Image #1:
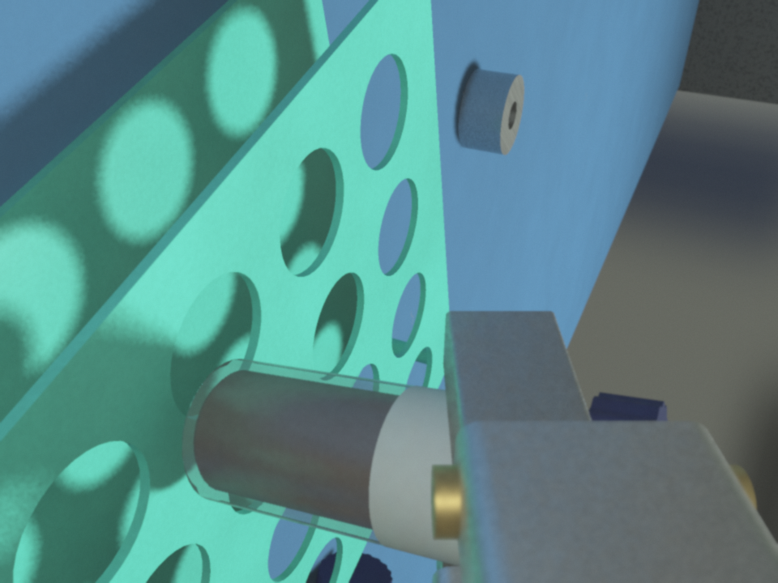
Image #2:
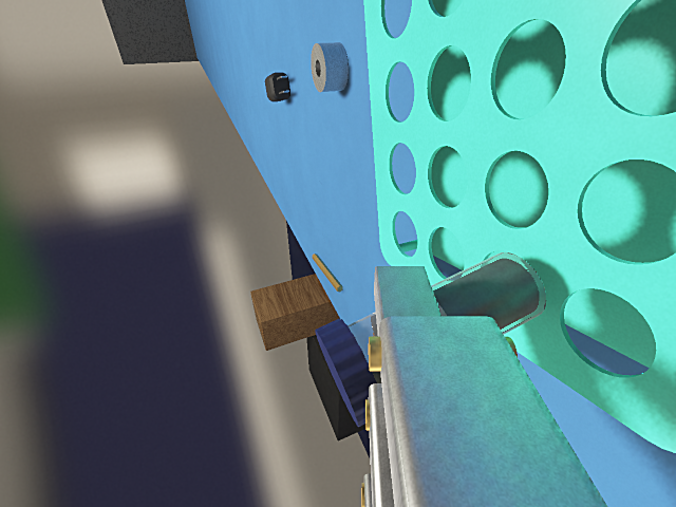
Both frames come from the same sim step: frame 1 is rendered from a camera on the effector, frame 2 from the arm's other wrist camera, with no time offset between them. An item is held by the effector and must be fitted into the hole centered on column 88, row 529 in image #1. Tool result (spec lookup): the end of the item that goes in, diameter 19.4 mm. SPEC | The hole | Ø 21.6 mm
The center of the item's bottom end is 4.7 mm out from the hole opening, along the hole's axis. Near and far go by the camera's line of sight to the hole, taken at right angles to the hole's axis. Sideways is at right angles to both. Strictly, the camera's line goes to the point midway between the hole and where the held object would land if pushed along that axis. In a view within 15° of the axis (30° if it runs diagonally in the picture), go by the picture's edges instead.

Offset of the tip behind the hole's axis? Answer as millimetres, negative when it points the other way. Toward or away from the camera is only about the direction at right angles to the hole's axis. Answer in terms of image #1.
12.0

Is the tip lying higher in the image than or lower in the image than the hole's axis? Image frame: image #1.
Higher

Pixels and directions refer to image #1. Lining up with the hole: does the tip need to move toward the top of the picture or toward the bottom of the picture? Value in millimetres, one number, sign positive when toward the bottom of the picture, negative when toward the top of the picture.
17.4

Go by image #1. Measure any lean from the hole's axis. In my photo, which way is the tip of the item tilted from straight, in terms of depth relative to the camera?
Away from the camera
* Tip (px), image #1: [225, 427]
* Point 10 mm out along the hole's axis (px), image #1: [157, 559]
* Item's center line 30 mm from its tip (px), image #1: [424, 469]
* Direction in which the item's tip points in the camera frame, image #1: [-0.90, -0.09, 0.44]
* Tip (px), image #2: [518, 283]
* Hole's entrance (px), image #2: [602, 332]
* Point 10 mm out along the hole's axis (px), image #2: [572, 346]
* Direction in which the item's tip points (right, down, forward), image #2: [0.90, -0.38, 0.23]
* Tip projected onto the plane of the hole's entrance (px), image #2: [531, 278]
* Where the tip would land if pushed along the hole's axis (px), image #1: [196, 417]
